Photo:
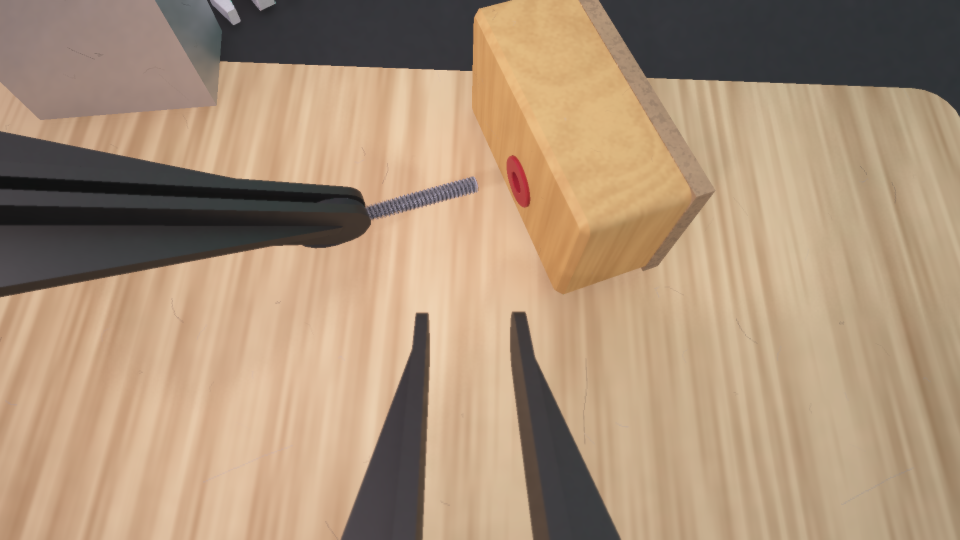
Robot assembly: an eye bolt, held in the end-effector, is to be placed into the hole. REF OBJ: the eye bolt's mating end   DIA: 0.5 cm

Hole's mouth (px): [515, 182]
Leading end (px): [475, 184]
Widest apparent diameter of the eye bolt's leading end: 17 px
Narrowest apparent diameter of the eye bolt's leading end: 4 px
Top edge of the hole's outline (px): [512, 171]
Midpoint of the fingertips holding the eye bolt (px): [363, 216]
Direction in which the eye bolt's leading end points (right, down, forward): [0.94, -0.28, 0.21]
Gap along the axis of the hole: 10.9 mm
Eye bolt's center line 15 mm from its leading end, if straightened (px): [424, 199]
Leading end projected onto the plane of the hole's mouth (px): [511, 173]

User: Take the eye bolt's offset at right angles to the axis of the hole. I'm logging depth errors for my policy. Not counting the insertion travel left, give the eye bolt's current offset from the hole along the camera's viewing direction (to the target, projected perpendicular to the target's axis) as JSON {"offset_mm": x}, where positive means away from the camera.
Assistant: {"offset_mm": 1.8}

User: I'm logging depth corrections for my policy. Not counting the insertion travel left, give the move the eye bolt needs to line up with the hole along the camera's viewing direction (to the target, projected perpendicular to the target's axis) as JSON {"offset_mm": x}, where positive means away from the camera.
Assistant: {"offset_mm": -1.8}

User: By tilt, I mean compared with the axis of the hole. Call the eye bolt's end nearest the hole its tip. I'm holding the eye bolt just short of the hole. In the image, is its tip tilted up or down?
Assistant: Down

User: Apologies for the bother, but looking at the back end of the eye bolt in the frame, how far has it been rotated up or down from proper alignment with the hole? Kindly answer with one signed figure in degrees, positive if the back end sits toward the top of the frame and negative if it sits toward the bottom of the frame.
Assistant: +2°
